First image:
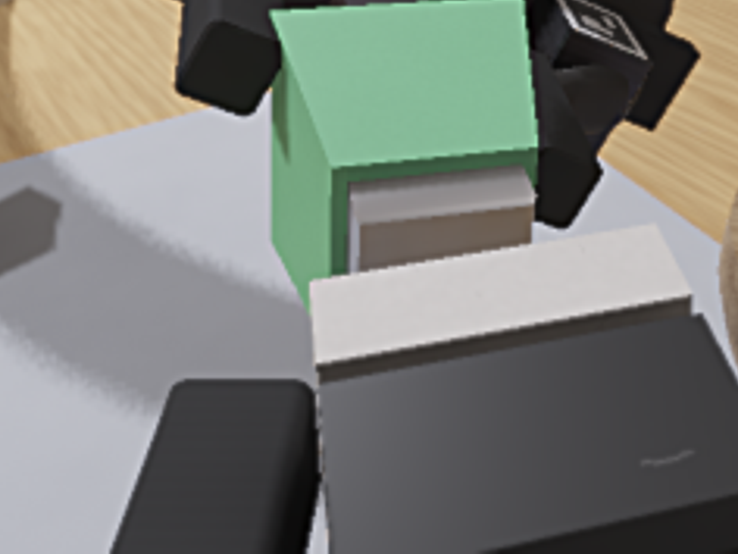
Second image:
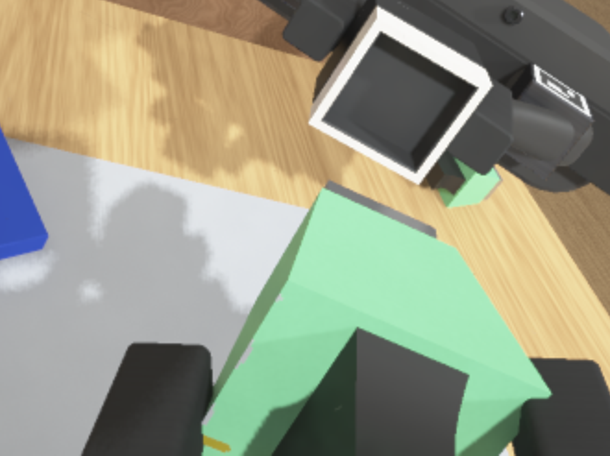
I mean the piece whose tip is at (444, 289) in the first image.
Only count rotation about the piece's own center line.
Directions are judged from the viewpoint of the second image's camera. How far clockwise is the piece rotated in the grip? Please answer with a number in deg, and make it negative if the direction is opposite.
+27

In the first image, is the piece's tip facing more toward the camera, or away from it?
Toward

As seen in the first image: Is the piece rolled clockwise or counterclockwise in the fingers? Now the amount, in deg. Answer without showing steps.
Counterclockwise, 27°

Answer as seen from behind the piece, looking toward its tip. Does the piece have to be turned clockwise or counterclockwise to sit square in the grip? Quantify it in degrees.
Counterclockwise, 27°

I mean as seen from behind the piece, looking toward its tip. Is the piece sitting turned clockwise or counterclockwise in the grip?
Clockwise
